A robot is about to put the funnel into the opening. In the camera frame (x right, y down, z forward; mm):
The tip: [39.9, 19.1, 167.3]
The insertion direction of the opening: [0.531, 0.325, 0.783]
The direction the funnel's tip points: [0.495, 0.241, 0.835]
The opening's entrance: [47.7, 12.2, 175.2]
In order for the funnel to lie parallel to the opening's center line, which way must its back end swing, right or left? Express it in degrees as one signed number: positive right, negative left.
-2
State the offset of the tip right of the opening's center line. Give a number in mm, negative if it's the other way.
-4
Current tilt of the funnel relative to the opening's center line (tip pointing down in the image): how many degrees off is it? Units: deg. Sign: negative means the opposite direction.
-6
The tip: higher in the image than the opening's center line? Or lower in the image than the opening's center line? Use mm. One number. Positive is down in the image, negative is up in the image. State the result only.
+9
